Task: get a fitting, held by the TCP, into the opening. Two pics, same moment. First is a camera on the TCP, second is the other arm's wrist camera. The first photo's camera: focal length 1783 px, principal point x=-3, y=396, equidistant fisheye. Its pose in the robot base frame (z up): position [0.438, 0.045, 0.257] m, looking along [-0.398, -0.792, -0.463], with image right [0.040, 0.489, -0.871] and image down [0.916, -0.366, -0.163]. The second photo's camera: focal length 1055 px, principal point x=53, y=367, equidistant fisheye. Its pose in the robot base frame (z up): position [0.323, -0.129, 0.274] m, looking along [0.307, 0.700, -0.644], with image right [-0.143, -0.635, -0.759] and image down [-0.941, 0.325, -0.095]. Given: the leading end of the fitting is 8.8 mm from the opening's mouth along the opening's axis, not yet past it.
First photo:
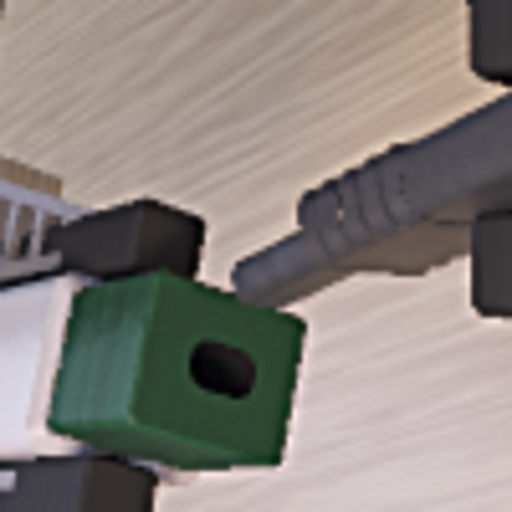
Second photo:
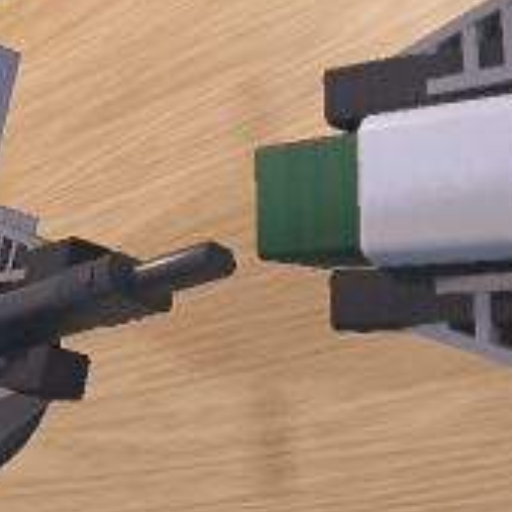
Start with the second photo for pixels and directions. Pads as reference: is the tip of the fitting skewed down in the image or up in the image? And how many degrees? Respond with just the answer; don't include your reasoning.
up, 13°
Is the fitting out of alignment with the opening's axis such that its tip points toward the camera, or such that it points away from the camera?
away
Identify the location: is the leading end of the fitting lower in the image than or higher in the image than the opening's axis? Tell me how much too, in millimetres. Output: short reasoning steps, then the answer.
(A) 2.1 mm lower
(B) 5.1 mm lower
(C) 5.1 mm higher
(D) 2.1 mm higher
Tip at x=221, y=257, opening at x=291, y=210
Gap along the axis ≈ 8.8 mm
Pushed straight in, it lands at x=277, y=253
Its miss has a component of 41.1 px down in the image
Scale that way ≈ 8.12 px/mm
Offset = 41.1 / 8.12 = 5.1 mm
Answer: B
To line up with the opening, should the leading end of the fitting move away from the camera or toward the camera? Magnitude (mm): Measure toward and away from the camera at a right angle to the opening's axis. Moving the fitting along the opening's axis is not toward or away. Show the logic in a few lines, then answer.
The second photo: tip at x=221, y=257, opening at x=291, y=210
The first photo: tip at x=261, y=284, opening at x=222, y=369
Let g be the gap along the axis, d the offset away from the second photo's camera, and s the offset downward in the second photo
s ≈ 5.1 mm
In the second photo it looks 9.6 mm out along the axis: 0.83 g - 0.55 d + 0.01 s = 9.6
In the first photo it looks 4.0 mm out along the axis: 0.55 g + 0.72 d + 0.42 s = 4.0
Solving: g = 8.8 mm, d = -4.1 mm
Answer: away, 4.1 mm
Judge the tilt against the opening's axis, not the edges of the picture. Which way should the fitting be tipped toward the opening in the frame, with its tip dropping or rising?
dropping
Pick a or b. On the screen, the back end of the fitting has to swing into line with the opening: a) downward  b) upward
b
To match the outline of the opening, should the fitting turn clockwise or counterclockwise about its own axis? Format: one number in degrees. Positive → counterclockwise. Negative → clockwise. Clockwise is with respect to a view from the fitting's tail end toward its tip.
-13
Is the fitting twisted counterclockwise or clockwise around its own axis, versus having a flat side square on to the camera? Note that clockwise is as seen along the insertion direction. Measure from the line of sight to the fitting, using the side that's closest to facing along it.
counterclockwise
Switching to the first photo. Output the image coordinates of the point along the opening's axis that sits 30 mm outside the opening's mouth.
x=451, y=340
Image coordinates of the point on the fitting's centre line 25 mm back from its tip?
x=465, y=186
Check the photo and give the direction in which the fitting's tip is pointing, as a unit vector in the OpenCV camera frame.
[-0.45, 0.23, 0.86]
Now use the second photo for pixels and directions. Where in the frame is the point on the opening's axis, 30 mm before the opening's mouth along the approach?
x=118, y=231
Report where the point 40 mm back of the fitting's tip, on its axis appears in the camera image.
x=14, y=321
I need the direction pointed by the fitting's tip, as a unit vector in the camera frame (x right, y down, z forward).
[0.68, -0.17, -0.71]
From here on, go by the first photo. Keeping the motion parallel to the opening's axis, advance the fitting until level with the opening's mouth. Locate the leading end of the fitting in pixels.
x=203, y=295
